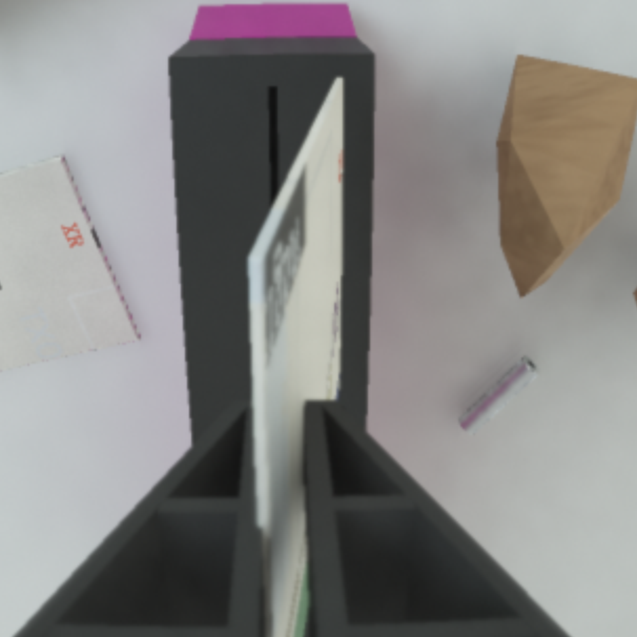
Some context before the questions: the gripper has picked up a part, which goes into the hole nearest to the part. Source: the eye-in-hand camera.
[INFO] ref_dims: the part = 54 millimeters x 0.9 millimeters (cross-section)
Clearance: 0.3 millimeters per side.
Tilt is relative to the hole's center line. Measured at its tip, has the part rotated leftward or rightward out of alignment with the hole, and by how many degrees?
Rightward, 7°
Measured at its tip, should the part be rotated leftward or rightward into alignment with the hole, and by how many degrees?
Leftward, 7°
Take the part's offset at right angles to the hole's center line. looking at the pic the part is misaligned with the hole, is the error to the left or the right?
to the right
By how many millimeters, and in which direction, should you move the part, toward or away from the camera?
2 mm away from the camera
